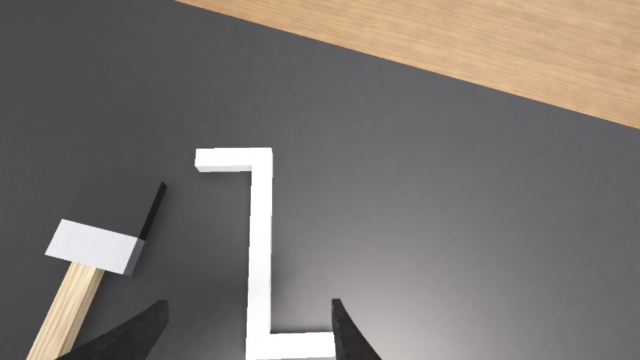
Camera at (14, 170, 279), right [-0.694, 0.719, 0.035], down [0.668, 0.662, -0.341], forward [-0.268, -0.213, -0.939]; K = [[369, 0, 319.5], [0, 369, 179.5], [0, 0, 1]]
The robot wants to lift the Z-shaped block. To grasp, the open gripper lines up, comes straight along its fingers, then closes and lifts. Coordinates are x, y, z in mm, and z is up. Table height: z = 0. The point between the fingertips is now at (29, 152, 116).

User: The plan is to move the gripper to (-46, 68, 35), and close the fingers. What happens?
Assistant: The fingers miss it, and close on air.
